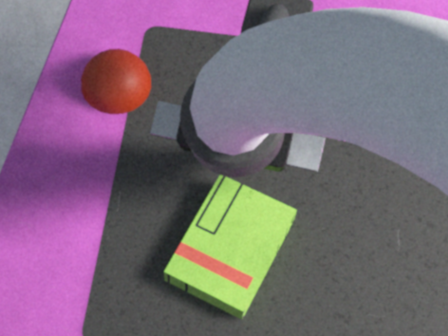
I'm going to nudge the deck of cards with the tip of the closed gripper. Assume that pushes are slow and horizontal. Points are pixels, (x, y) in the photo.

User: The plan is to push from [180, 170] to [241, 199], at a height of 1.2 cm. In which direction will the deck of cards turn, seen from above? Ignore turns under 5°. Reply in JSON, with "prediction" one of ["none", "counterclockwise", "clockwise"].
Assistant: {"prediction": "clockwise"}
